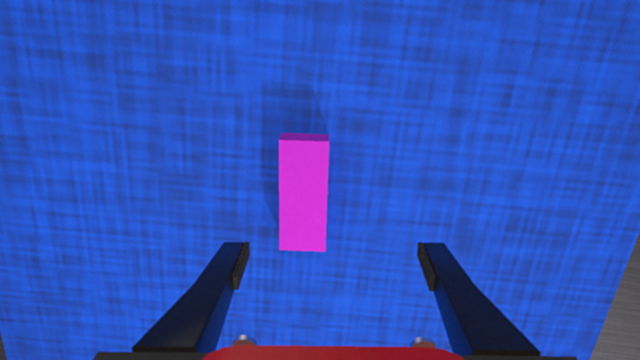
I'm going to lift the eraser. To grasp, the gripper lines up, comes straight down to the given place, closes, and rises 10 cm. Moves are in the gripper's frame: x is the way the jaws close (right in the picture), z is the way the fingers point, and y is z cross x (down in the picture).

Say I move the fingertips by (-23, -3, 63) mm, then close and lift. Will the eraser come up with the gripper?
Yes

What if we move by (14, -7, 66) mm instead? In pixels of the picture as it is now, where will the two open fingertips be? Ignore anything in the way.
(304, 161) and (422, 160)

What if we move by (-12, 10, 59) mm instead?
(248, 201) and (366, 201)
